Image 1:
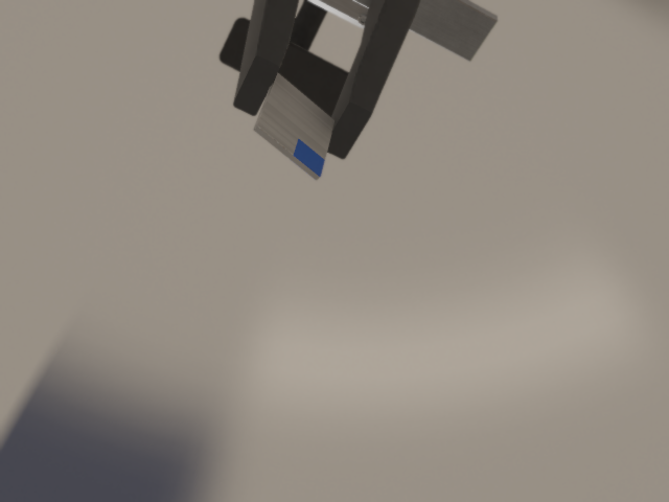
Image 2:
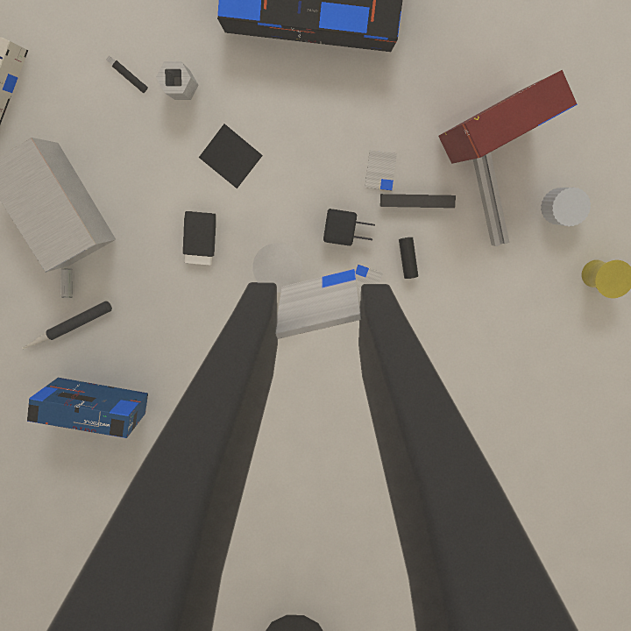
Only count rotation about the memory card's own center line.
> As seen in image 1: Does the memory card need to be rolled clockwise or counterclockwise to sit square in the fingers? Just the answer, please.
counterclockwise
